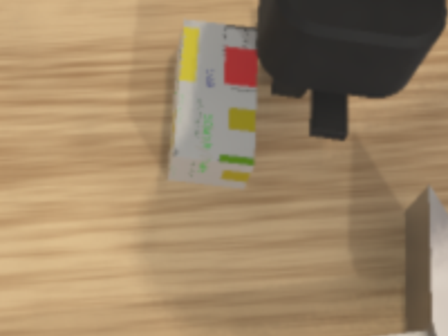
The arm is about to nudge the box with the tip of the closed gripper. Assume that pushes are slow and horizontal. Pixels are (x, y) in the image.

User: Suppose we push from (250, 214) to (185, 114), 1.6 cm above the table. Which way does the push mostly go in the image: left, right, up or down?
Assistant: up

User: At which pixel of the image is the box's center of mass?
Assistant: (213, 102)

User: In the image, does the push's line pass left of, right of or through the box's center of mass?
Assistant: Left of it

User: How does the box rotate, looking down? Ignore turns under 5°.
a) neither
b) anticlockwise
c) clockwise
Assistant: c
